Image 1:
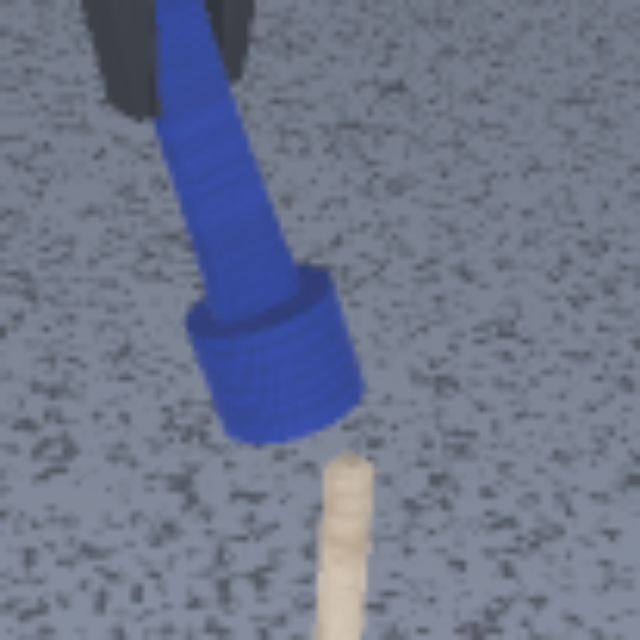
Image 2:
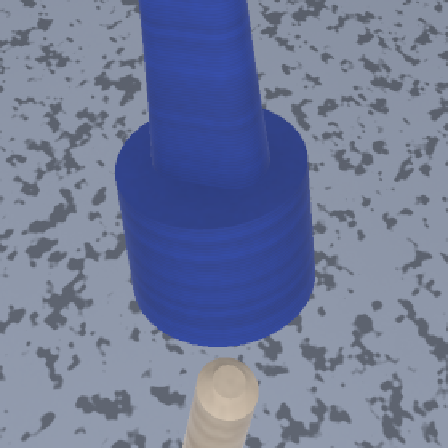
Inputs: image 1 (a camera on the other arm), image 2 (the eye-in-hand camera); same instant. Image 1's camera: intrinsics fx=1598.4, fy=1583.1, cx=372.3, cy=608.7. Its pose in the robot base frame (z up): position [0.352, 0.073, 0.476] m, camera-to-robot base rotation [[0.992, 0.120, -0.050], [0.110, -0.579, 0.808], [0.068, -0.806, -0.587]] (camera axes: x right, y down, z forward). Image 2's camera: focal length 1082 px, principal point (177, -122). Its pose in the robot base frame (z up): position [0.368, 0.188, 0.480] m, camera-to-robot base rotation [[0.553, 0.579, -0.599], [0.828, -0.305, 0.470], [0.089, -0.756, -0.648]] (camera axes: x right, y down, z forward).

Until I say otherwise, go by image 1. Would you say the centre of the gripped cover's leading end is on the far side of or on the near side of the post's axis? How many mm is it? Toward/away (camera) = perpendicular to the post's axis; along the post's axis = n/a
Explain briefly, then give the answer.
Image 1: lower end at (294, 407), post at (350, 459)
Image 2: lower end at (223, 275), post at (229, 381)
Let g be the gap along the axis, d the offset away from image 1's camera, and s the offset to the right in image 1
s ≈ -6.4 mm
In image 1 it looks 5.3 mm out along the axis: 0.86 g + 0.51 d + 0.01 s = 5.3
In image 2 it looks -2.9 mm across the axis (right is positive): 0.55 d + 0.84 s = -2.9
Solving: g = 3.6 mm, d = 4.5 mm
Answer: 4.5 mm to the far side

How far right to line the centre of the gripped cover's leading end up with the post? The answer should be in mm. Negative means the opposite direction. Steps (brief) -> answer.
Lower end at (294, 407), post at (350, 459)
Gap along the axis ≈ 3.6 mm
Pushed straight on, it lands at (292, 435)
Its miss has a component of 58.7 px left
Scale that way ≈ 9.16 px/mm
Offset = 58.7 / 9.16 = 6.4 mm
Answer: +6.4

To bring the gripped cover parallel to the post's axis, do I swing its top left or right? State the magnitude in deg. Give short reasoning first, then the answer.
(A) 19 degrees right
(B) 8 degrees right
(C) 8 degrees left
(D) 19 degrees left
Lower end at (294, 407)
30 mm back along its center line: (205, 146)
If it were straight, that would be at (306, 139)
The difference has a component of 101.1 px left
At about 10.19 px/mm, that's 101.1 / 10.19 = 9.9 mm
Its top leans asin(9.9 / 30) = 19° that way, so its lower end points right
Answer: A

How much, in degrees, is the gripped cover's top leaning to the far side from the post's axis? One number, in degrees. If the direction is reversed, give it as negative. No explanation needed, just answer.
+2
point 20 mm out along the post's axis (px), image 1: (362, 290)
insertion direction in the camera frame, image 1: [-0.07, 0.81, 0.59]
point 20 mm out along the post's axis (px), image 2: (261, 259)
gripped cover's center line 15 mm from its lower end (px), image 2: (208, 140)
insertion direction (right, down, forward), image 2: [-0.09, 0.76, 0.65]
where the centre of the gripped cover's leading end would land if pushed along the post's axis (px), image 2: (219, 295)

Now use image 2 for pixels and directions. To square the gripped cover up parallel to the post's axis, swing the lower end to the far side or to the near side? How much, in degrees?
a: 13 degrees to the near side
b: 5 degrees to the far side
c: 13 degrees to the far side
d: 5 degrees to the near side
c

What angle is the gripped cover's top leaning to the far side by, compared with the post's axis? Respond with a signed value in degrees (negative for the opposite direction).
+13
